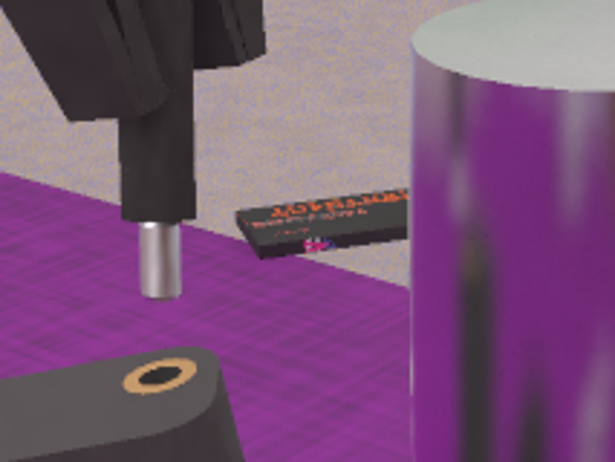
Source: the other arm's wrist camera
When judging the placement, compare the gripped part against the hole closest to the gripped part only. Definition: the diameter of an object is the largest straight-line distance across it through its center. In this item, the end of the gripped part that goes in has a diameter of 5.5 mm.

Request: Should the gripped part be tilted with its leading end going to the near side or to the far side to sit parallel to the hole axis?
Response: far side
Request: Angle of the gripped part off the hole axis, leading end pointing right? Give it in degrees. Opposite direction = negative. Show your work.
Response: Leading end at (161, 299)
30 mm back along its center line: (154, 72)
If it were straight, that would be at (103, 85)
The difference has a component of 53.9 px right
At about 7.74 px/mm, that's 53.9 / 7.74 = 7.0 mm
Its back end leans asin(7.0 / 30) = 13° that way, so its leading end points left
Answer: -13
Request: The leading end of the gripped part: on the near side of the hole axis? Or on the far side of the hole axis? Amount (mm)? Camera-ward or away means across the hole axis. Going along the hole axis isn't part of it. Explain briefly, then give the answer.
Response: Leading end at (161, 299), hole at (159, 376)
Gap along the axis ≈ 7.4 mm
Pushed straight in, it lands at (174, 348)
Its miss has a component of 22.5 px to the far side
Scale that way ≈ 2.85 px/mm
Offset = 22.5 / 2.85 = 7.9 mm
Answer: 7.9 mm to the far side
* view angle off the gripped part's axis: 81°
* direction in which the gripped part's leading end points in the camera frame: [0.00, 0.96, 0.28]
